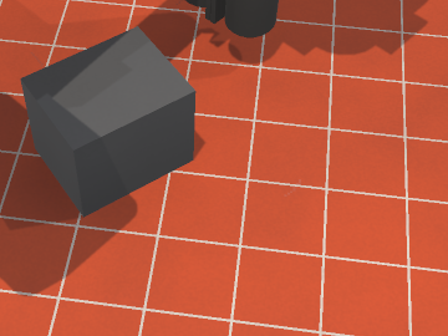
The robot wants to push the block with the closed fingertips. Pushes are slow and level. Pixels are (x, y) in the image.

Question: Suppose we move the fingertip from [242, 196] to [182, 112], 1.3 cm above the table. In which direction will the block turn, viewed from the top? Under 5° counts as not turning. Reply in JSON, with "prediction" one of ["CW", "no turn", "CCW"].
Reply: {"prediction": "CCW"}
